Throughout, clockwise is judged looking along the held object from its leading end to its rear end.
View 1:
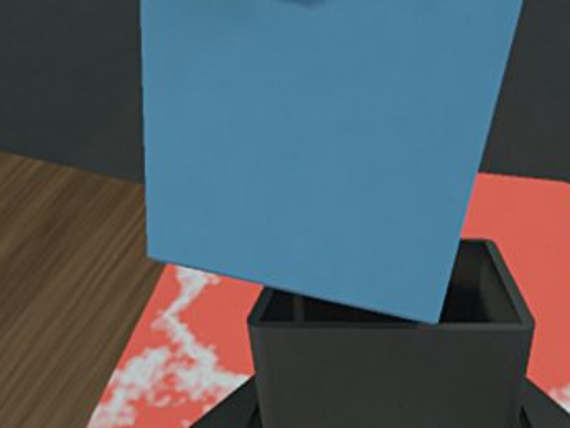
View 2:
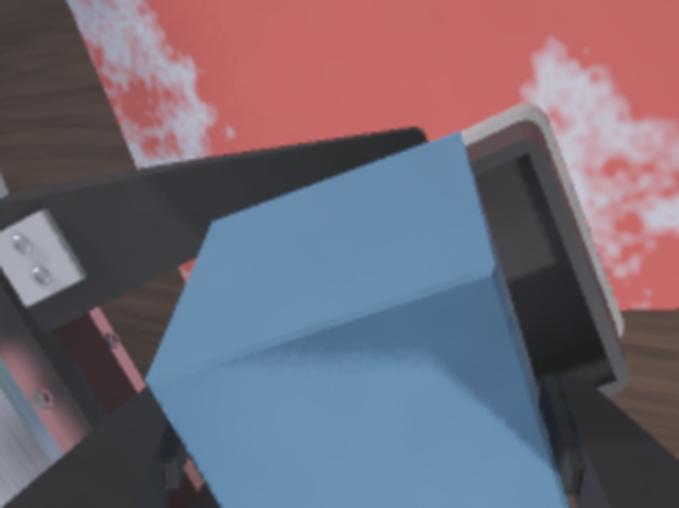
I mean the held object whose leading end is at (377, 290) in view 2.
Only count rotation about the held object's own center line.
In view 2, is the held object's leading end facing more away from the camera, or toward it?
away
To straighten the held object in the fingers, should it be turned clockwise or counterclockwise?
counterclockwise
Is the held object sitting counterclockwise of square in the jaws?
no
